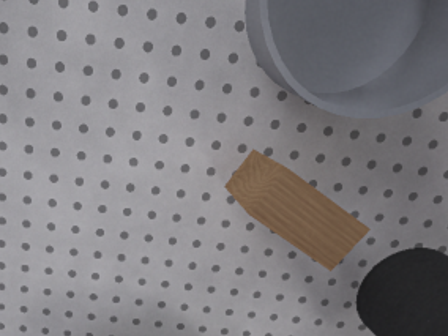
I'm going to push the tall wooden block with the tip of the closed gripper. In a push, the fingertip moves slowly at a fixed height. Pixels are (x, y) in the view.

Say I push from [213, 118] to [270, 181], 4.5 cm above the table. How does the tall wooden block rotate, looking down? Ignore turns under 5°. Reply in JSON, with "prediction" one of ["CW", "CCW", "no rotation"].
{"prediction": "no rotation"}
